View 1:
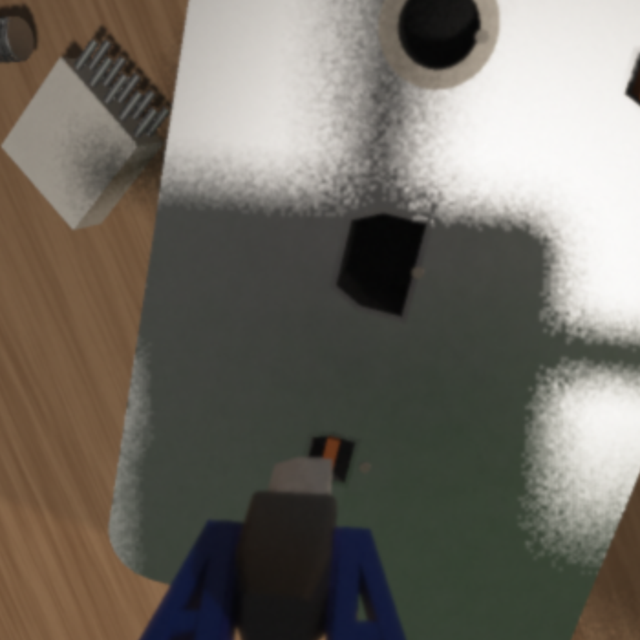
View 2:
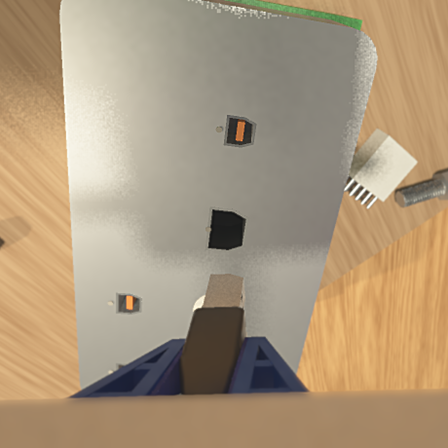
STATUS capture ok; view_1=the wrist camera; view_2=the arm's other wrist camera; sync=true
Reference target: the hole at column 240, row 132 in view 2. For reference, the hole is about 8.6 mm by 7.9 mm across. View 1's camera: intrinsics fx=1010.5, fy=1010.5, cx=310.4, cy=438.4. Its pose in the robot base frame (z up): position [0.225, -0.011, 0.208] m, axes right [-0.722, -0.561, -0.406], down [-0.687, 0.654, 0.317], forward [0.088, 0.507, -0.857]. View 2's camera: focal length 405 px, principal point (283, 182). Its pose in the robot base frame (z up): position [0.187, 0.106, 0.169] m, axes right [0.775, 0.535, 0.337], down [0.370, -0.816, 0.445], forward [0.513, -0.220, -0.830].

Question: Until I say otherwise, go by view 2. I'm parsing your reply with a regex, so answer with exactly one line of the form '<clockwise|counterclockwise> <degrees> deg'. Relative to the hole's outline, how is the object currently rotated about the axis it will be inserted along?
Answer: counterclockwise 12 deg
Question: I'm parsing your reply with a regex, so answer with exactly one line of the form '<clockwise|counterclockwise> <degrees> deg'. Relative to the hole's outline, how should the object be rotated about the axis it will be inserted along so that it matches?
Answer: clockwise 12 deg
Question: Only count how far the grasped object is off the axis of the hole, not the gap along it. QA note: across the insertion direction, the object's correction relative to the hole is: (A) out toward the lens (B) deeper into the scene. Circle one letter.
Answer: A
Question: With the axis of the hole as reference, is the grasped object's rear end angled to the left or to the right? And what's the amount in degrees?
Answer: Left, 4°
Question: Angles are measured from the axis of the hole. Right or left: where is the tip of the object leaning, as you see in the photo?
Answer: right
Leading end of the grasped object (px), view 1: (303, 484)
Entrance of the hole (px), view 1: (329, 457)
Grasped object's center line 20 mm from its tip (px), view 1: (287, 566)
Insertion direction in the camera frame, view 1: [0.15, -0.40, 0.90]
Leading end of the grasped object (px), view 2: (228, 287)
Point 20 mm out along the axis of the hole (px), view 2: (238, 155)
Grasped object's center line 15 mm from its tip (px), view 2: (219, 337)
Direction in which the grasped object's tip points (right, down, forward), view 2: [0.00, -0.42, 0.91]
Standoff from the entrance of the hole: 51.1 mm
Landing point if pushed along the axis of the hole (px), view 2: (235, 188)
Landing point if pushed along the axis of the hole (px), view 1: (350, 355)
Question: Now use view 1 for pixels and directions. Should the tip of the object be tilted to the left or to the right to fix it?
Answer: The tip should be tilted to the right.
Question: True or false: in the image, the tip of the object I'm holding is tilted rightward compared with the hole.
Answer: False
